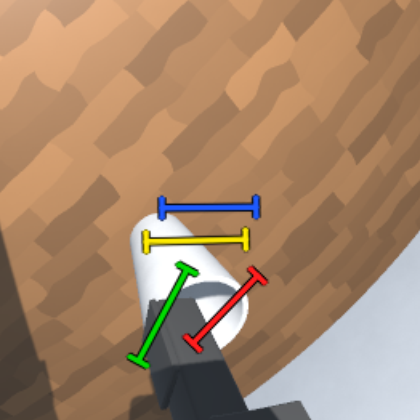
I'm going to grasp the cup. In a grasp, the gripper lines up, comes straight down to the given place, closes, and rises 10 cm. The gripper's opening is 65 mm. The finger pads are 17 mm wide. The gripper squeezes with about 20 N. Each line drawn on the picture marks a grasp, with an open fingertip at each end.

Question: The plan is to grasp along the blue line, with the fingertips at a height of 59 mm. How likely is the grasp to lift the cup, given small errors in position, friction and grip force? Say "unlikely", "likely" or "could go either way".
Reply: unlikely
